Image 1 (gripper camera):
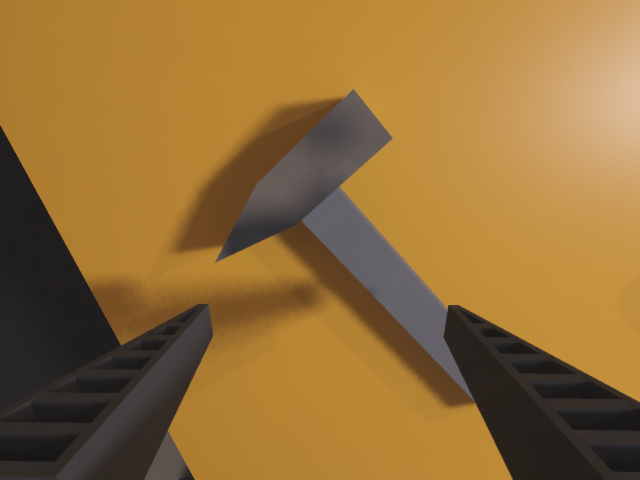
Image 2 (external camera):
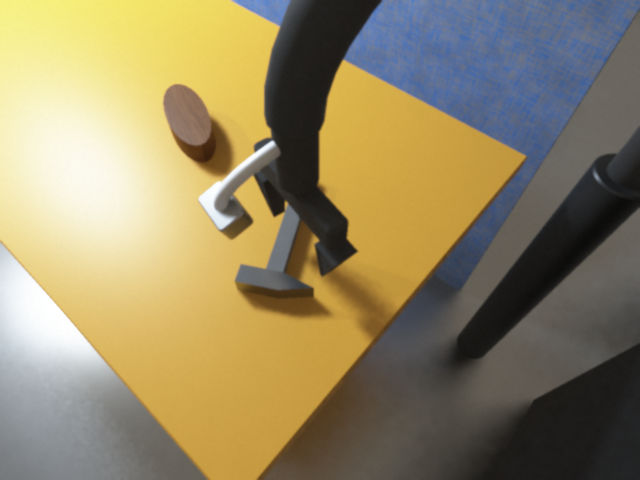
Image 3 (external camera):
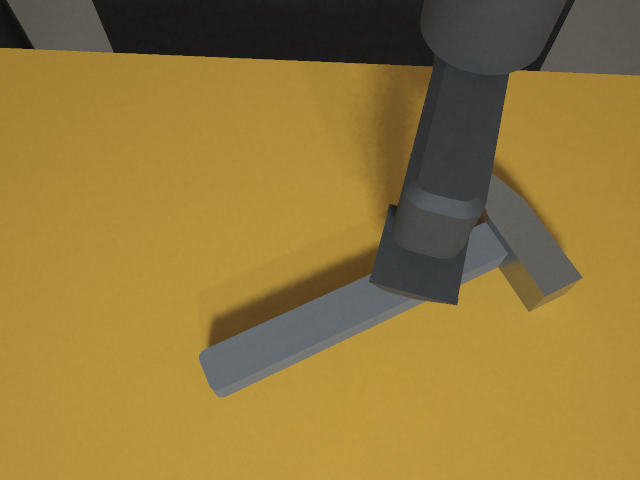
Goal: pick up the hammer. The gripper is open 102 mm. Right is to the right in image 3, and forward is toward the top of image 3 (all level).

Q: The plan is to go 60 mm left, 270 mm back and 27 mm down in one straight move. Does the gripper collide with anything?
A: Yes
